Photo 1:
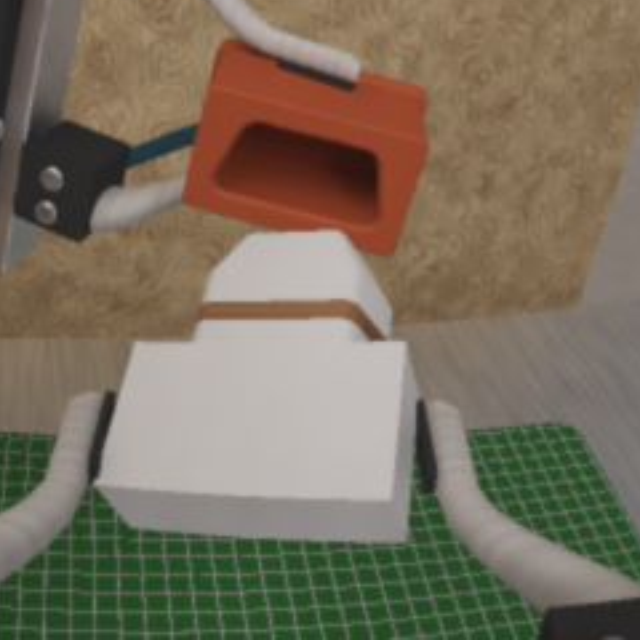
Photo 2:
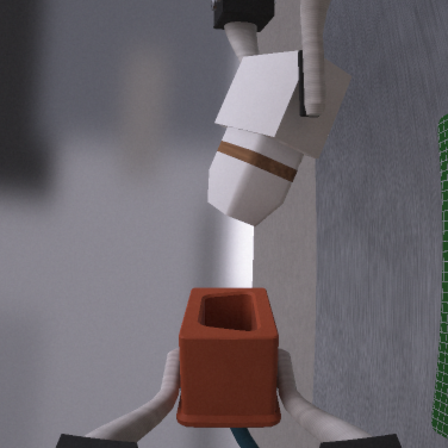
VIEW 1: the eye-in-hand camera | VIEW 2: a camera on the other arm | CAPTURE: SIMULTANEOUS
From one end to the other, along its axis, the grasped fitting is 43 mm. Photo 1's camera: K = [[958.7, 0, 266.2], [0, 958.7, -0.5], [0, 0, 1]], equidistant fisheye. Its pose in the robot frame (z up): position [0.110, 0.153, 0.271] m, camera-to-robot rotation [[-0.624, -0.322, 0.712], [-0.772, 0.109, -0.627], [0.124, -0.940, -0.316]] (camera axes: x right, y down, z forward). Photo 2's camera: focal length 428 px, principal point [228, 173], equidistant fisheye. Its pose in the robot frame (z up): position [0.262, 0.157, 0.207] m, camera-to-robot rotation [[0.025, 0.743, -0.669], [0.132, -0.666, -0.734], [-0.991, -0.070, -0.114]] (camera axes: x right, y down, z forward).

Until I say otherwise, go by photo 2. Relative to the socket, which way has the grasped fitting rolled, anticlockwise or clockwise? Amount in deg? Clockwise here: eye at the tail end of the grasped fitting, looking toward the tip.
anticlockwise, 25°

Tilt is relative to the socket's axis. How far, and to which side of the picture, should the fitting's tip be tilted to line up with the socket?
23° to the right

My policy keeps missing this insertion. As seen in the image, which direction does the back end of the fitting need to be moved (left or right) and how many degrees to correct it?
Left, 23 degrees

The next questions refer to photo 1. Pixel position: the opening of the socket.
[303, 175]

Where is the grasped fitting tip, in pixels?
[298, 249]

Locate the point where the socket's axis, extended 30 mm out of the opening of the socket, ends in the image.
[292, 259]

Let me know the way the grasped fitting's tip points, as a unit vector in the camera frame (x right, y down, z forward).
[0.16, -0.59, 0.79]

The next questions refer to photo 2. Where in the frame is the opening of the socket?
[228, 308]

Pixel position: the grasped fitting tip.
[228, 212]

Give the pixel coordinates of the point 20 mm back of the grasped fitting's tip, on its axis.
[258, 143]

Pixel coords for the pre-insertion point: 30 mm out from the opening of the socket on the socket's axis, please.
[228, 200]

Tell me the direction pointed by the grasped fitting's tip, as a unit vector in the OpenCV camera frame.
[-0.40, 0.92, 0.02]

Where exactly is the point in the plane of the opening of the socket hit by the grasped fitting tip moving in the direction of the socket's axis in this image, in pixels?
[228, 307]

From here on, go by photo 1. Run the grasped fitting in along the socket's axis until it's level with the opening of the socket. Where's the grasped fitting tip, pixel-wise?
[307, 176]

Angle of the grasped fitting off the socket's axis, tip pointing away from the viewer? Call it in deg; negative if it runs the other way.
-23
